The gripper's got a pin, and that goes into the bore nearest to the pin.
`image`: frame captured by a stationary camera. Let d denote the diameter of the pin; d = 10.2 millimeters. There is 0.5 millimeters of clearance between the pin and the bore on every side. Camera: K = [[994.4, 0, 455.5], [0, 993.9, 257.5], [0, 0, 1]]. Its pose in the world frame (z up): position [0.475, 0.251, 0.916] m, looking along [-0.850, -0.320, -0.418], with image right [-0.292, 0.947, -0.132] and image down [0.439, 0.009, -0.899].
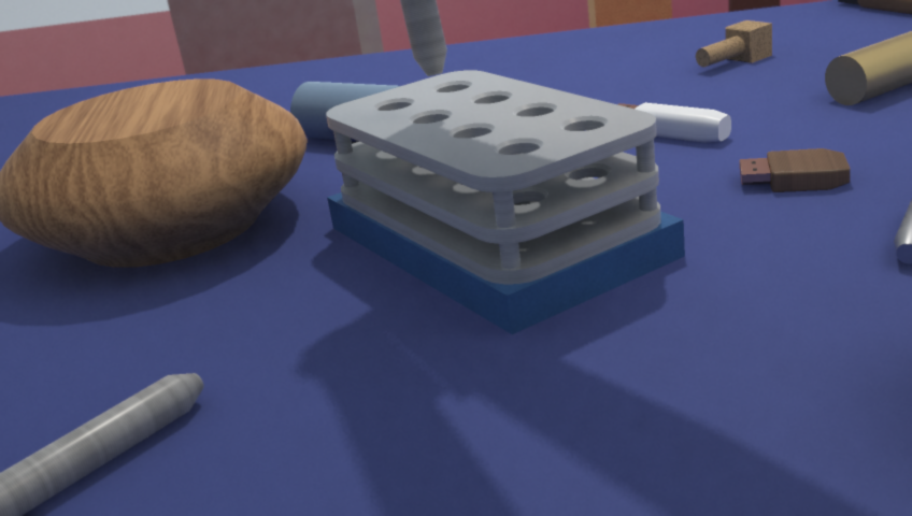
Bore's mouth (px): (430, 116)
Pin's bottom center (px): (435, 74)
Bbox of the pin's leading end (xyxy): [427, 72, 442, 76]
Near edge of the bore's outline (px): (431, 121)
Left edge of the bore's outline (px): (412, 119)
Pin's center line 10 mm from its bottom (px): (427, 40)
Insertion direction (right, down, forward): [0.13, 0.90, 0.42]
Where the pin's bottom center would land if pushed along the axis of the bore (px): (440, 114)
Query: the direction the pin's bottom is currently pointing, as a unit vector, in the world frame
[0.12, 0.13, -0.98]
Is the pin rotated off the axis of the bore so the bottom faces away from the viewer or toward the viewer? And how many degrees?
9 degrees toward
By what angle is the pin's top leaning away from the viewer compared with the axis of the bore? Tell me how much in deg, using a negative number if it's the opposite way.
9
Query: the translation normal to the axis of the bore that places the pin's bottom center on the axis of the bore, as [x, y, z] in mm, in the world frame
[2.1, -2.5, 0.0]
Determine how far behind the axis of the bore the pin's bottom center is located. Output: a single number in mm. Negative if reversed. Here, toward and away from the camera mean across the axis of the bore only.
1
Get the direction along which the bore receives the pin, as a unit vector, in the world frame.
[0.00, 0.00, -1.00]
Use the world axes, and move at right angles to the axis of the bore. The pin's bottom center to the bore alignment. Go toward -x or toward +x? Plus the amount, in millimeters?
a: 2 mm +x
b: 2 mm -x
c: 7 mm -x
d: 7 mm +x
a
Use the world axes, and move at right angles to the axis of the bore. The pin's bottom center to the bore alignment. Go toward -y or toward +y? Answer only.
-y
